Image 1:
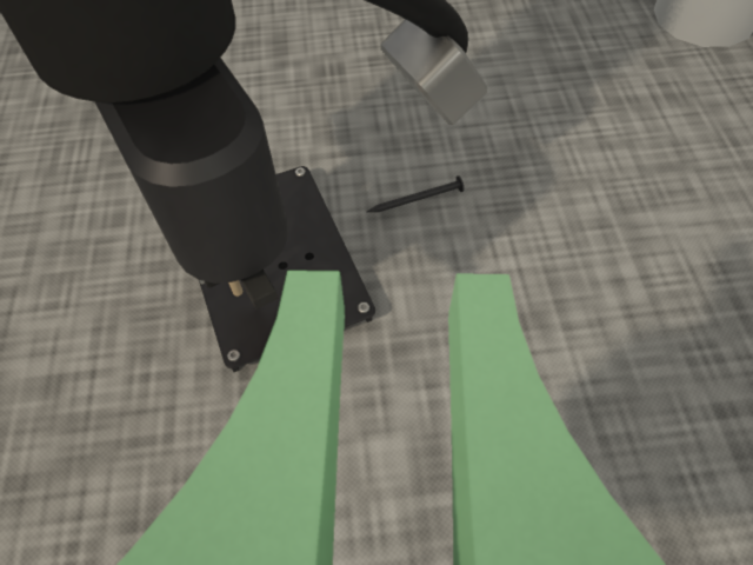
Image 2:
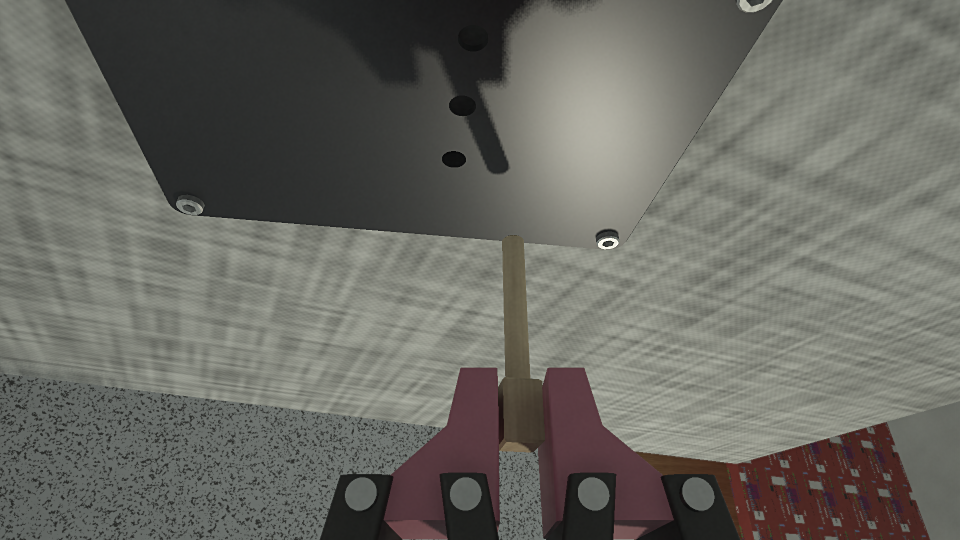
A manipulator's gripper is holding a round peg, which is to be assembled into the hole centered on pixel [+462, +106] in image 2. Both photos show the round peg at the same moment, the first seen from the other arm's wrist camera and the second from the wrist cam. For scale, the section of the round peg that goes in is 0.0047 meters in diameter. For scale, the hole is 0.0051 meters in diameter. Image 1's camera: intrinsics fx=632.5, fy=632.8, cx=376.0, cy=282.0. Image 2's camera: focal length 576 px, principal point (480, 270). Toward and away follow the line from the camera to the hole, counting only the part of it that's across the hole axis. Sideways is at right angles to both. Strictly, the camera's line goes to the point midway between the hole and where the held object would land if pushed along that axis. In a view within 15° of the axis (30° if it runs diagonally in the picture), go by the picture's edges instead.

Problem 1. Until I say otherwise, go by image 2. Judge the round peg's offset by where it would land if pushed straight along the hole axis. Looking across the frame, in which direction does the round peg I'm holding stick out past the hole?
To the right.
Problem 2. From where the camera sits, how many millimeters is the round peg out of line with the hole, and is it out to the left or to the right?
9.8 mm, to the right
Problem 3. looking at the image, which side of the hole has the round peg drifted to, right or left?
right
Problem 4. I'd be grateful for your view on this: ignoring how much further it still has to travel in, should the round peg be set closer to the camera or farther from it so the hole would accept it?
closer
